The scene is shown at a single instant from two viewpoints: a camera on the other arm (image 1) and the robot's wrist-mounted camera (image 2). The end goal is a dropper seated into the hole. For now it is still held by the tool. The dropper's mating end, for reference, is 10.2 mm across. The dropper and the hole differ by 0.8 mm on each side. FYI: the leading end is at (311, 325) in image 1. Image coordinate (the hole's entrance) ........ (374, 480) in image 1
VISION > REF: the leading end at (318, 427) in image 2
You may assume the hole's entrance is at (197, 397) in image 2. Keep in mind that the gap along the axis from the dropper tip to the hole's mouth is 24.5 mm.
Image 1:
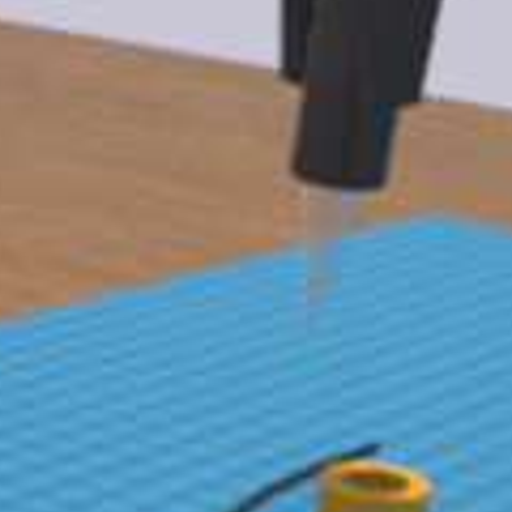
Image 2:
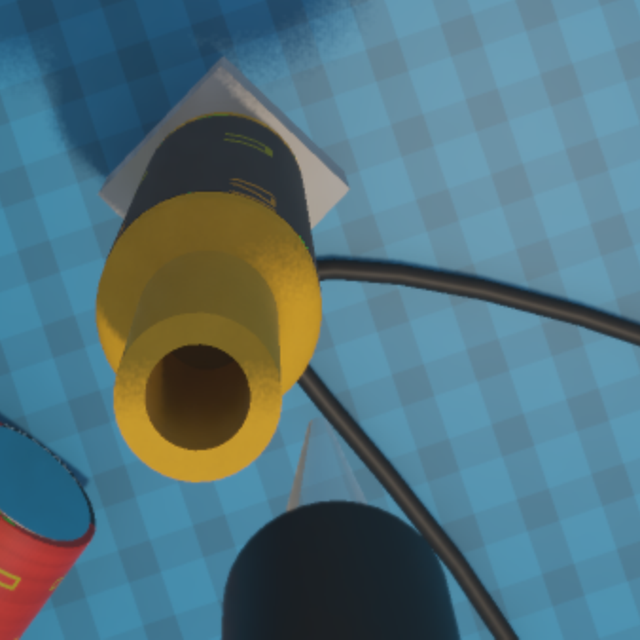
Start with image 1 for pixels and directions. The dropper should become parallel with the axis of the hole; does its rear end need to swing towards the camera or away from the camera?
Towards

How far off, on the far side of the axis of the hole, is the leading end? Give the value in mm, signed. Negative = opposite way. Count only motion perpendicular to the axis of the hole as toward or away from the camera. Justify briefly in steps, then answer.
Image 1: leading end at (311, 325), hole at (374, 480)
Image 2: leading end at (318, 427), hole at (197, 397)
Let g be the gap along the axis, d the offset away from image 1's camera, and s the offset to the right in image 1
s ≈ -13.2 mm
In image 1 it looks 24.7 mm out along the axis: 0.94 g + 0.33 d + 0.01 s = 24.7
In image 2 it looks 11.3 mm across the axis (right is positive): 0.85 d - 0.53 s = 11.3
Solving: g = 24.6 mm, d = 5.1 mm
Answer: 5.1

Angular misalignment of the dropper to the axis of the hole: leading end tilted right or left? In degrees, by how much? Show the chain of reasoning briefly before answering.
Leading end at (311, 325)
50 mm back along its center line: (364, 22)
If it were straight, that would be at (341, 21)
The difference has a component of 22.6 px right
At about 6.32 px/mm, that's 22.6 / 6.32 = 3.6 mm
Its rear end leans asin(3.6 / 50) = 4° that way, so its leading end points left
Answer: Left, 4°

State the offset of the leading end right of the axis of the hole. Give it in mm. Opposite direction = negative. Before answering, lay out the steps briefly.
Leading end at (311, 325), hole at (374, 480)
Gap along the axis ≈ 24.5 mm
Pushed straight in, it lands at (298, 462)
Its miss has a component of 78.1 px left
Scale that way ≈ 5.93 px/mm
Offset = 78.1 / 5.93 = 13.2 mm
Answer: -13.2
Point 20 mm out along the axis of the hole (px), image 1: (387, 367)
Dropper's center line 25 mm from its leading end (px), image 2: (336, 609)
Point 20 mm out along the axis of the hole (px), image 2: (187, 481)
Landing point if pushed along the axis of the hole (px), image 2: (308, 334)

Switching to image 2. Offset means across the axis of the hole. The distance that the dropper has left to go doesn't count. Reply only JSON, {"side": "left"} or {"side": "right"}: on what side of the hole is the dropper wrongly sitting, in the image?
{"side": "right"}
